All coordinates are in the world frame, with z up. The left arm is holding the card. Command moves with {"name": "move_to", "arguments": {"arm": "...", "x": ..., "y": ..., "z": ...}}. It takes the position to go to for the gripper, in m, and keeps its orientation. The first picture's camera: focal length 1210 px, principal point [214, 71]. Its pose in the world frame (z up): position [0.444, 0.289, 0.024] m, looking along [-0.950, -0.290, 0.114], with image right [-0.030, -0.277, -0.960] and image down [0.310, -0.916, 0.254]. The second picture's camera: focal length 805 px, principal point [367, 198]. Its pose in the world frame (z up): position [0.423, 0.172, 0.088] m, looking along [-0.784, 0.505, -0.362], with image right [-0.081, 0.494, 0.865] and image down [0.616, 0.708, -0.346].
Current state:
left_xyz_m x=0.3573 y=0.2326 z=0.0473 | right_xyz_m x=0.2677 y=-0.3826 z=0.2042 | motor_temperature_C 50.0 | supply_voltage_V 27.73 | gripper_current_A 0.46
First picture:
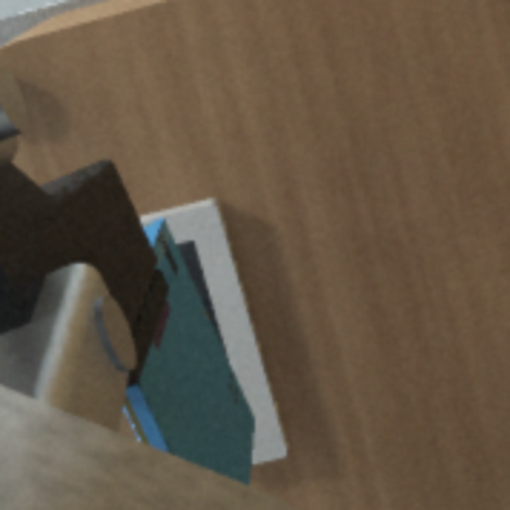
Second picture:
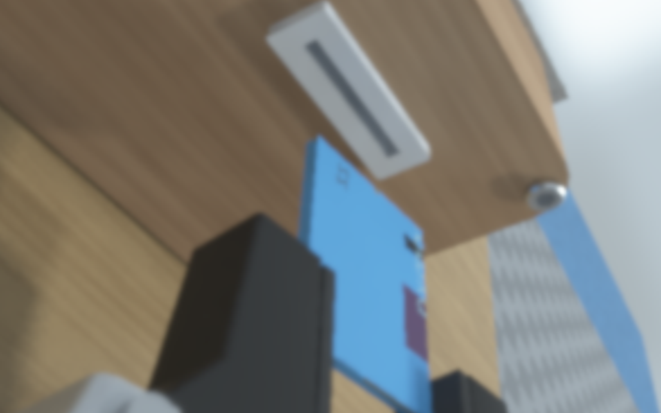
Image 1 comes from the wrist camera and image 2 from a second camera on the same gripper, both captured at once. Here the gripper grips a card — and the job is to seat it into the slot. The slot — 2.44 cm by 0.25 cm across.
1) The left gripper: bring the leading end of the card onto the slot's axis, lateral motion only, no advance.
{"name": "move_to", "arguments": {"arm": "left", "x": 0.3583, "y": 0.2261, "z": 0.0488}}
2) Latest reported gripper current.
0.46 A
